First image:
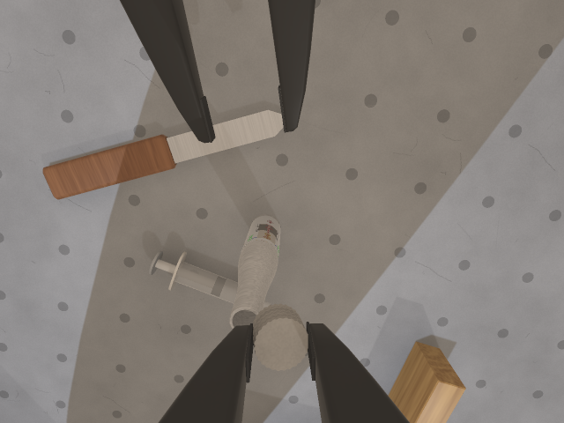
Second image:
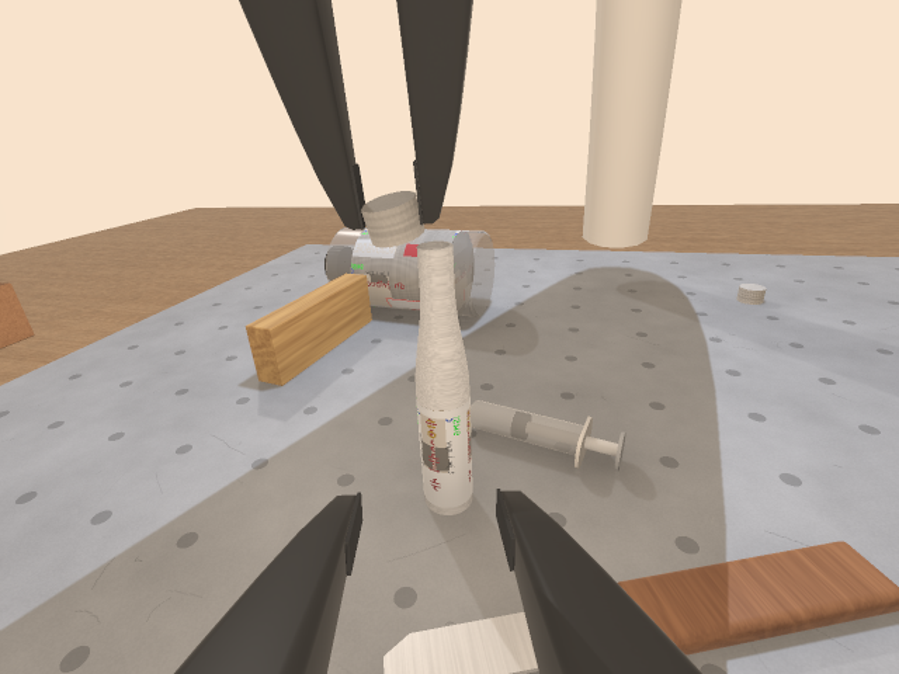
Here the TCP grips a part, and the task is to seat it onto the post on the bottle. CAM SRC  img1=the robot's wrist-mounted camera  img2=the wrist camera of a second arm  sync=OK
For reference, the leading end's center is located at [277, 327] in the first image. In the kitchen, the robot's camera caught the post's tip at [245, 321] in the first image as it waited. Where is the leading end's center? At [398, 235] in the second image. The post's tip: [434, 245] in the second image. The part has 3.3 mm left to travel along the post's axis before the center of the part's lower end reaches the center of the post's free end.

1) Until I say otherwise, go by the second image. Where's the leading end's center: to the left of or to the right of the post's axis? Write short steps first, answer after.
Leading end at [398, 235], post at [434, 245]
Gap along the axis ≈ 3.3 mm
Pushed straight on, it lands at [399, 246]
Its miss has a component of 35.4 px left
Scale that way ≈ 3.17 px/mm
Offset = 35.4 / 3.17 = 11.2 mm
Final answer: left
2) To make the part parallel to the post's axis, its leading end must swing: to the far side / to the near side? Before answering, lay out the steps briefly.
If it were straight, the part would be seen about 78° from end-on
It's seen about 71° from end-on
Its rear end leans 78 - 71 = 7° to the near side, so its leading end points to the far side
Final answer: near side
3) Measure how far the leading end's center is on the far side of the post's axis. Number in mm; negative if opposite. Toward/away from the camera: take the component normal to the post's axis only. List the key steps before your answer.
The second image: leading end at [398, 235], post at [434, 245]
The first image: leading end at [277, 327], post at [245, 321]
Let g be the gap along the axis, d the offset away from the second image's camera, and s the offset to the right in the second image
s ≈ -11.2 mm
In the second image it looks 3.5 mm out along the axis: 0.97 g + 0.24 d + 0.01 s = 3.5
In the first image it looks -0.1 mm out along the axis: 0.57 g + 0.77 d + 0.3 s = -0.1
Solving: g = 3.3 mm, d = 1.8 mm
Final answer: 1.8
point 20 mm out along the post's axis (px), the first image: [236, 361]
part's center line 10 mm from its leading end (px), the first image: [281, 342]
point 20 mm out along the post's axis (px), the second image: [431, 178]
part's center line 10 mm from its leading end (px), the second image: [389, 205]
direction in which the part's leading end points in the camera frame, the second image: [0.24, 0.82, 0.53]
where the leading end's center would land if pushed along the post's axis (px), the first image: [277, 322]
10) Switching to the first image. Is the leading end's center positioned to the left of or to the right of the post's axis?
right
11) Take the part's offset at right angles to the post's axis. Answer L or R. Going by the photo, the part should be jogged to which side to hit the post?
L
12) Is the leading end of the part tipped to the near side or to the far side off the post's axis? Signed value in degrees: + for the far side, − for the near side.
10
